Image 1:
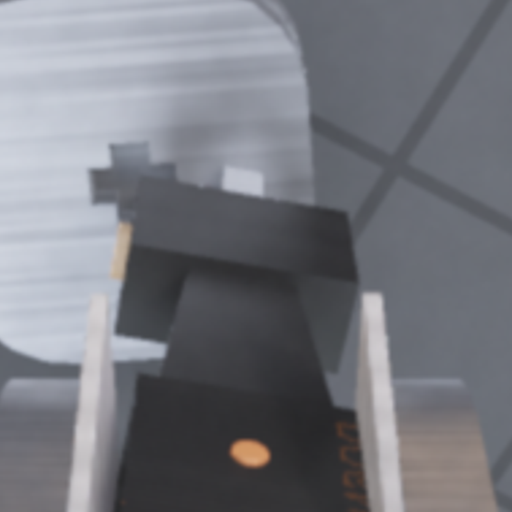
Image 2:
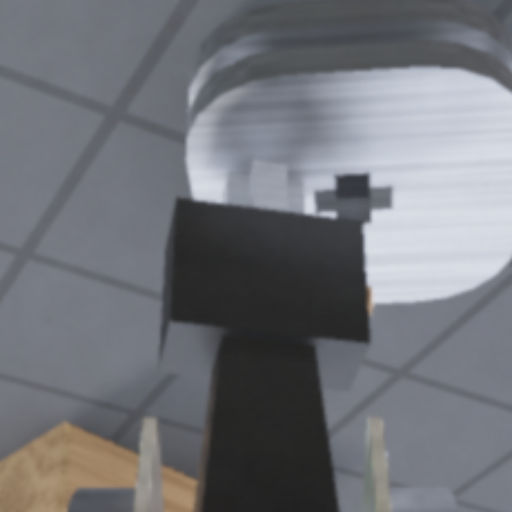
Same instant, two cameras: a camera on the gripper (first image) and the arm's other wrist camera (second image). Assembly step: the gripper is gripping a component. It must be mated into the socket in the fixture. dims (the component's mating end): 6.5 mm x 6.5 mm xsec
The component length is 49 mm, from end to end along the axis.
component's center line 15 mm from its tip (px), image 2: (262, 331)
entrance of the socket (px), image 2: (353, 199)
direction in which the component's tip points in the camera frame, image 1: [0.00, -0.37, 0.93]
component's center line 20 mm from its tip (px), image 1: (235, 327)
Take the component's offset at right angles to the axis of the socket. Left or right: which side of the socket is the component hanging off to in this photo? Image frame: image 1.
right
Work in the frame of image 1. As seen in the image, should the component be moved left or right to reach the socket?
Left
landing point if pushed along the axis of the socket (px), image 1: (235, 206)
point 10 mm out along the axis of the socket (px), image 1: (124, 237)
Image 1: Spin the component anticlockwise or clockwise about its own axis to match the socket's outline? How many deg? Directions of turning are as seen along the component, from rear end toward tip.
16 degrees anticlockwise
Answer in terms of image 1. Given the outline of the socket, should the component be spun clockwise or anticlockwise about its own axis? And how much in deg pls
16 degrees anticlockwise
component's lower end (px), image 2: (262, 186)
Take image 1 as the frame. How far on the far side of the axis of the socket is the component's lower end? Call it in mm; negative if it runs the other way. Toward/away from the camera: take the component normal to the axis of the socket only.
1
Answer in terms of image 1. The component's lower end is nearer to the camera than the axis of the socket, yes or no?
no
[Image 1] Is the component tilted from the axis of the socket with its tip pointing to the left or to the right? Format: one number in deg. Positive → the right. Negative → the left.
0
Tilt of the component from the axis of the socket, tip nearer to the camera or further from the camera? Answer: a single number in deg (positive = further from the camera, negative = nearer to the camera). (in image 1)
0
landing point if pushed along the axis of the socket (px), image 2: (262, 185)
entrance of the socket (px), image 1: (133, 183)
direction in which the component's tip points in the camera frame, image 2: [0.00, -0.81, 0.58]
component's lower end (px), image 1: (235, 207)
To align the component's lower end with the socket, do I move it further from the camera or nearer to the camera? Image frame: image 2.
further
